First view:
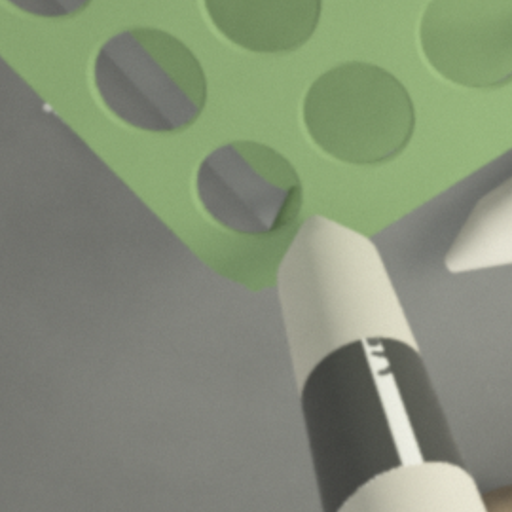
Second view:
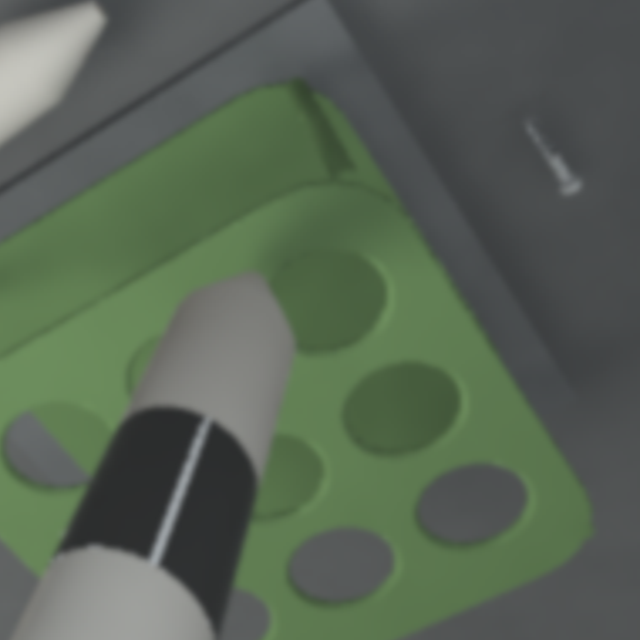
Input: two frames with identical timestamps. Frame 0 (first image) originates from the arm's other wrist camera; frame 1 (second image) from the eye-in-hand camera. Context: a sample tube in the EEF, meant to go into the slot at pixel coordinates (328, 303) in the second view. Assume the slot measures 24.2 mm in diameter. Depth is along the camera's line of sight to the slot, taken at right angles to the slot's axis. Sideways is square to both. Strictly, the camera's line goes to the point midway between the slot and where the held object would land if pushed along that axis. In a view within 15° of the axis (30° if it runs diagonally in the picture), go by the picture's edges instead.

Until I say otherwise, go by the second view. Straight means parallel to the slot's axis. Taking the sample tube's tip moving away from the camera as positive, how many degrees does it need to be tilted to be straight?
-10°
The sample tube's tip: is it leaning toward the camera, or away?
away
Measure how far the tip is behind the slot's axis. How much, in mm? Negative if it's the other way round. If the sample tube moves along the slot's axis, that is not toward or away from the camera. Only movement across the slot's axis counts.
-12.3
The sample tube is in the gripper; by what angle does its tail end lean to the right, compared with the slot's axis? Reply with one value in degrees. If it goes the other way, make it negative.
-18
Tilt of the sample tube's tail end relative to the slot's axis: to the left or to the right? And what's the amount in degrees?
Left, 18 degrees
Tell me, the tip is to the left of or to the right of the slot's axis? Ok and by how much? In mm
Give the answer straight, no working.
Left, 12.5 mm
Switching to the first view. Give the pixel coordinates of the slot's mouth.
(246, 191)
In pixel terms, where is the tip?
(314, 225)
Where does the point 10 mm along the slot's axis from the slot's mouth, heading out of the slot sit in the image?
(233, 212)
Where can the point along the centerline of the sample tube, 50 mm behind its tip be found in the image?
(360, 372)
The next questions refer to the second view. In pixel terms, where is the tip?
(252, 283)
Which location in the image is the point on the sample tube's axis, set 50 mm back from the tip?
(188, 452)
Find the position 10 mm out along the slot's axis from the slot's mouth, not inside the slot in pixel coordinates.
(340, 335)
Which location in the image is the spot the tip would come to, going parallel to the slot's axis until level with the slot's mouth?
(249, 273)
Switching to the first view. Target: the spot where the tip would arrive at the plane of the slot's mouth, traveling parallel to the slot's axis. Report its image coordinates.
(317, 217)
